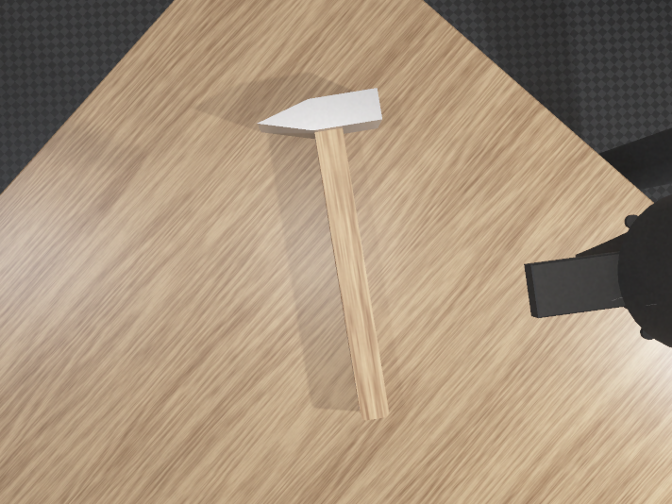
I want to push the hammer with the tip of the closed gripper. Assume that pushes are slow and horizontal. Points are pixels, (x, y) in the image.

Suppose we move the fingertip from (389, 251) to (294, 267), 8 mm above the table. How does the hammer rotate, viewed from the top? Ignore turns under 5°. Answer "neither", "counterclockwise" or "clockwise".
clockwise

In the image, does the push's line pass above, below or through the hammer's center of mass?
Below it

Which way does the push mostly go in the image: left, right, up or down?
left
